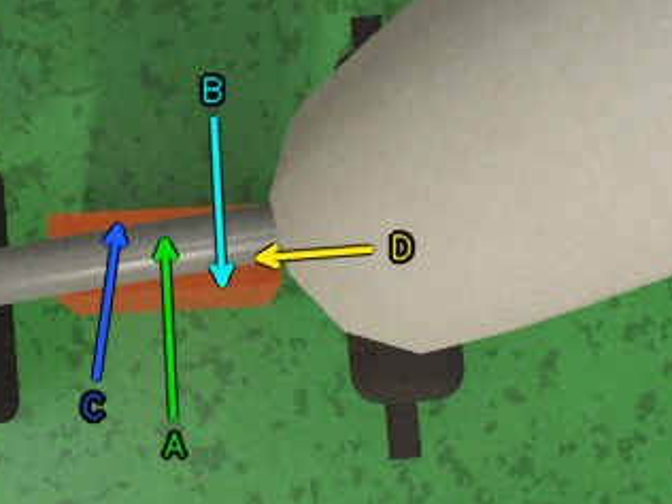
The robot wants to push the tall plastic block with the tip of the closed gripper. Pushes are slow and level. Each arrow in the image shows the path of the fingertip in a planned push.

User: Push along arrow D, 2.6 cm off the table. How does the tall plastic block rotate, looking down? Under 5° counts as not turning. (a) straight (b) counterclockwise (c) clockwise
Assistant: a
